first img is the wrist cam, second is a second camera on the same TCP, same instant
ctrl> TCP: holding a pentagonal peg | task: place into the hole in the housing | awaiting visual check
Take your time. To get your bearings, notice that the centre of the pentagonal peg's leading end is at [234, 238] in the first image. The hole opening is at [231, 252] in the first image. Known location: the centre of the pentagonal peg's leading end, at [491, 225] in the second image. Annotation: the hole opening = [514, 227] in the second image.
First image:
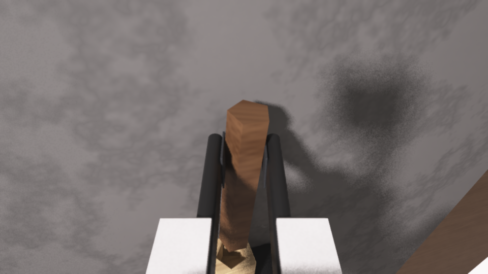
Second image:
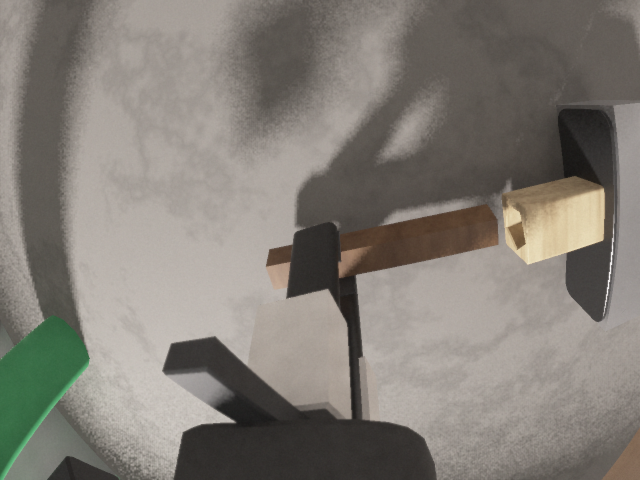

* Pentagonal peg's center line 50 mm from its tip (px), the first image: [240, 185]
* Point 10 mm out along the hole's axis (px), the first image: [231, 243]
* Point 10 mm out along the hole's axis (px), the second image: [494, 233]
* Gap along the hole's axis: 10.2 mm
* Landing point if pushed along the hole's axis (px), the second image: [511, 220]
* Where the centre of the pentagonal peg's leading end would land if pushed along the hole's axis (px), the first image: [233, 247]
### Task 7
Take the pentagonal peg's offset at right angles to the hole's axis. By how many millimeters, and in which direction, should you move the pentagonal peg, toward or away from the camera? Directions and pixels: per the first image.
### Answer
3.4 mm toward the camera
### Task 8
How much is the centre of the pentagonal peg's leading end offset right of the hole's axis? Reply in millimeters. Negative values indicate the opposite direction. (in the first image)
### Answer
1.3
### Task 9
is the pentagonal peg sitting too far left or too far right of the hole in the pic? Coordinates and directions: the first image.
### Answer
too far right
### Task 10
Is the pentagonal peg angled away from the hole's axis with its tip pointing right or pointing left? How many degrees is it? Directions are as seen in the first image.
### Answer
Left, 3°
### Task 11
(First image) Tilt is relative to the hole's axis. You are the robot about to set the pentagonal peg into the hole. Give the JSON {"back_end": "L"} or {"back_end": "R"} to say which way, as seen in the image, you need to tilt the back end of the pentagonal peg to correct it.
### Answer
{"back_end": "L"}
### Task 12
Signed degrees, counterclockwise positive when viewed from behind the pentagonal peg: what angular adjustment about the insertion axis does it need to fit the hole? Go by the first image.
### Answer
+19
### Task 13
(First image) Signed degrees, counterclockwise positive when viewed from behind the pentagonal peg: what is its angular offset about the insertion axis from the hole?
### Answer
-19
